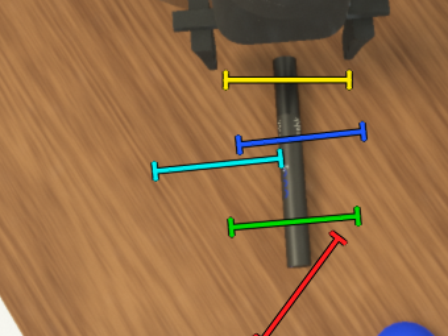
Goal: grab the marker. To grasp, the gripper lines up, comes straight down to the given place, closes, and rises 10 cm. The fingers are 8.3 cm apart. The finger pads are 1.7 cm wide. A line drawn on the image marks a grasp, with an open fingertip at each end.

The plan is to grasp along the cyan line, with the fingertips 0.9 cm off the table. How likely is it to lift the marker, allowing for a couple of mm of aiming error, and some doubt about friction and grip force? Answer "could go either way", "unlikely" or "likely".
unlikely
